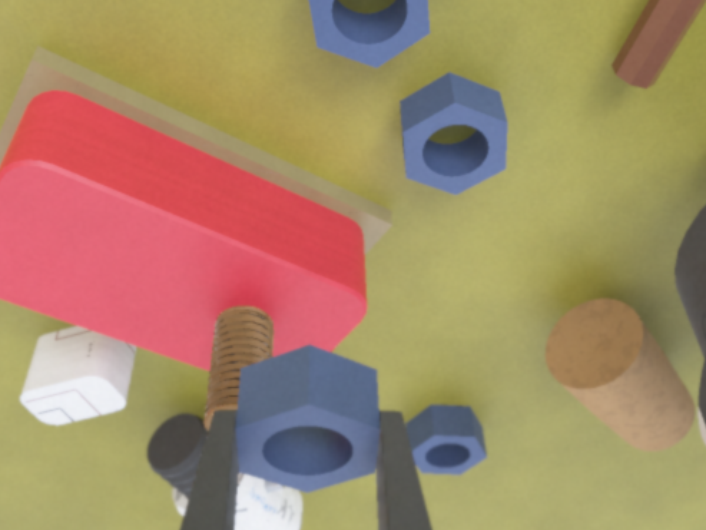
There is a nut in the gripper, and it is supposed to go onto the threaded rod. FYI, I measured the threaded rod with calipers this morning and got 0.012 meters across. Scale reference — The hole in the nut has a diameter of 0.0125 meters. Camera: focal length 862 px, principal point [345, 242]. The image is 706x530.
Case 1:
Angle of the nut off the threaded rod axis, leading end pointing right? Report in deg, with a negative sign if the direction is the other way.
0
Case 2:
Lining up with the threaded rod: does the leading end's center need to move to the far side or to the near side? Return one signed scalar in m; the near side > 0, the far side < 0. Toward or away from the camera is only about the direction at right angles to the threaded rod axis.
-0.0297
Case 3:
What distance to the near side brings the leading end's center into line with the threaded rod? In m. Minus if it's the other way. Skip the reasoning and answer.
-0.0297
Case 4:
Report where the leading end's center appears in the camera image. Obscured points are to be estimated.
[308, 390]
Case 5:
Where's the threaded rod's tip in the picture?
[236, 425]
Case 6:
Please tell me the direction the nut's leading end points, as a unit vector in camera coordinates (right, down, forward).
[-0.02, -0.70, 0.71]
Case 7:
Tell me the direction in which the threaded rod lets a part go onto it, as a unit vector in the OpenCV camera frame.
[-0.02, -0.70, 0.71]
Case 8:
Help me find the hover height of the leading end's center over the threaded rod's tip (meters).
0.0132 m
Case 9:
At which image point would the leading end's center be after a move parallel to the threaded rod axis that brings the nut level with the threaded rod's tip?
[309, 321]
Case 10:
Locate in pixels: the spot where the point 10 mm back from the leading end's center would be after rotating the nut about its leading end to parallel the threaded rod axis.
[307, 450]
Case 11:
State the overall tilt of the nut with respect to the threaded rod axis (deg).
0°
